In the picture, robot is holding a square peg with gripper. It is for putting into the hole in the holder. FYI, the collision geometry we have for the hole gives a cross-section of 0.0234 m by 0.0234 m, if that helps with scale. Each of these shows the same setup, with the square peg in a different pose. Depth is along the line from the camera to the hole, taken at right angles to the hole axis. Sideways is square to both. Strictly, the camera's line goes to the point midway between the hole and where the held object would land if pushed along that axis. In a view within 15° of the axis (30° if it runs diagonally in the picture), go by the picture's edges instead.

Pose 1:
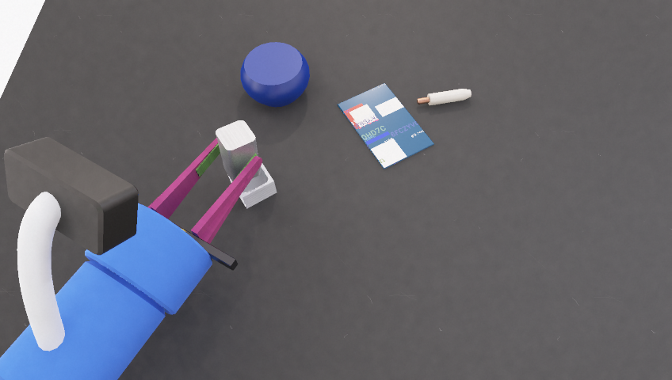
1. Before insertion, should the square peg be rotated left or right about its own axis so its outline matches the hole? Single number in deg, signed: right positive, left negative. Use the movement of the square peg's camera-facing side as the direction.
0

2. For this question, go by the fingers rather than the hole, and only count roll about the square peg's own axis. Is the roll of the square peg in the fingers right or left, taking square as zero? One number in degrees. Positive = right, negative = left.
-27

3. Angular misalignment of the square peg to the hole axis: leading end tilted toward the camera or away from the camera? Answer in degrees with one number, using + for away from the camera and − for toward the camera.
-4

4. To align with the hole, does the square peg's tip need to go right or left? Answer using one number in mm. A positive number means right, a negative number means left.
4.3

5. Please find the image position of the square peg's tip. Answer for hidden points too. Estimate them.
(242, 169)

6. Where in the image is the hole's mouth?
(250, 176)

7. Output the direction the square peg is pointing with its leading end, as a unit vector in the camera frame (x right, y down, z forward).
[-0.04, 0.57, 0.82]

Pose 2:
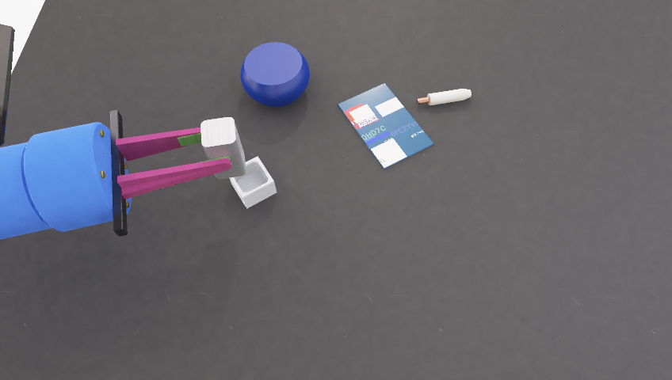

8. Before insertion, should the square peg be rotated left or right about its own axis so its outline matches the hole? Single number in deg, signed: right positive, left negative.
22

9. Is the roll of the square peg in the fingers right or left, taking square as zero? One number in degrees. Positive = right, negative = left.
-4

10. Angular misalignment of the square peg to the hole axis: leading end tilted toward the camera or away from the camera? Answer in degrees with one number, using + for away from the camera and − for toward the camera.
-1

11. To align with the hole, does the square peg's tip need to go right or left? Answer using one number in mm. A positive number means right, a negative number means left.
11.7

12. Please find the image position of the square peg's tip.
(230, 164)

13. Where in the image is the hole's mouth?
(250, 176)

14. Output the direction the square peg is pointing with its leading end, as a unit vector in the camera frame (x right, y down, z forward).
[0.01, 0.50, 0.86]

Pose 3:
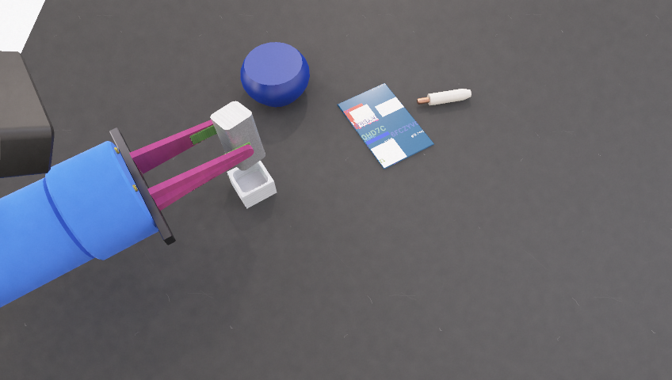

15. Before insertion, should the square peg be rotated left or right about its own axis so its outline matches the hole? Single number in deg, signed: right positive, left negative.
-11

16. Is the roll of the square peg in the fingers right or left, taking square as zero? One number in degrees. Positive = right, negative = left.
11

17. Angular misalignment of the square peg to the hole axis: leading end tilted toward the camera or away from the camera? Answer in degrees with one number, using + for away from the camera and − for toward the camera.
-12

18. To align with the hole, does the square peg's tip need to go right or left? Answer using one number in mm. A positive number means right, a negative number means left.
-2.2

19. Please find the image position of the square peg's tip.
(246, 156)

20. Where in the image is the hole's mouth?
(250, 176)

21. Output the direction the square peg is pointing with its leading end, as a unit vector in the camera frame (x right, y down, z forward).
[0.12, 0.63, 0.76]

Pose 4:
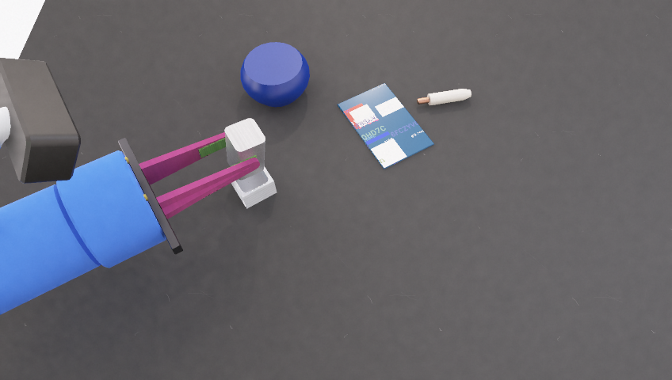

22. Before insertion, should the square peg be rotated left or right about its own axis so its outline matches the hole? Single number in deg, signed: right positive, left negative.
0

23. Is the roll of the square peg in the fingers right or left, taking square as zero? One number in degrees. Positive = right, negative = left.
0

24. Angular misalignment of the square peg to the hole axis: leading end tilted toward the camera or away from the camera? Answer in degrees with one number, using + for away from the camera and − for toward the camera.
5

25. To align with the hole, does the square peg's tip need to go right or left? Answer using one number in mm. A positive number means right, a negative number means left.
0.4

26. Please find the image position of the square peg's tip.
(245, 164)

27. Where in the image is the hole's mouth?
(250, 176)

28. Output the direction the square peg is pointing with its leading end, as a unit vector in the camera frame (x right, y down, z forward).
[-0.15, 0.45, 0.88]
